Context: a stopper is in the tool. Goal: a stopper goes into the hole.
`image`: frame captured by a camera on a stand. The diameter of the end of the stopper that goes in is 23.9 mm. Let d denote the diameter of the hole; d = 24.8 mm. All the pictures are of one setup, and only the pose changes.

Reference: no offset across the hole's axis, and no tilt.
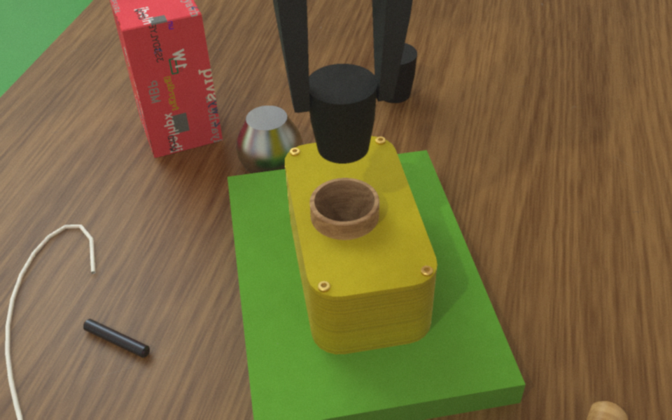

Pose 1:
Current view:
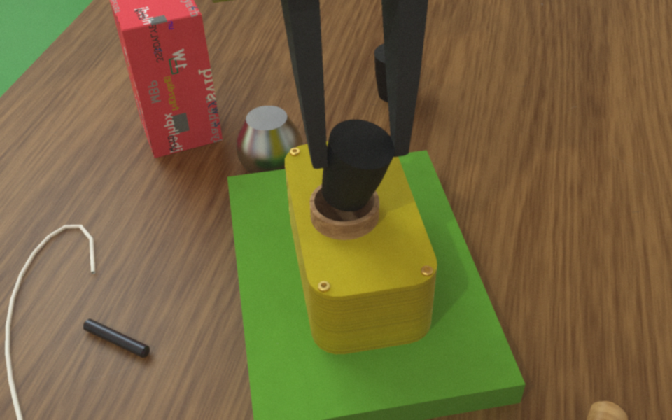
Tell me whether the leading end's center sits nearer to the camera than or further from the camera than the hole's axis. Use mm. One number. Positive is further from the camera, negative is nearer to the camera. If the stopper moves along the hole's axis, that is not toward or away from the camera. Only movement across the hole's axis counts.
0.1
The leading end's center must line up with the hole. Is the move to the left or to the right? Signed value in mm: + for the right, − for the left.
-0.4
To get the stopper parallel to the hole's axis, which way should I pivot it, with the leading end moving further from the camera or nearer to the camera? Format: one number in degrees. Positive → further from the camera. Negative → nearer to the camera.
-7.8
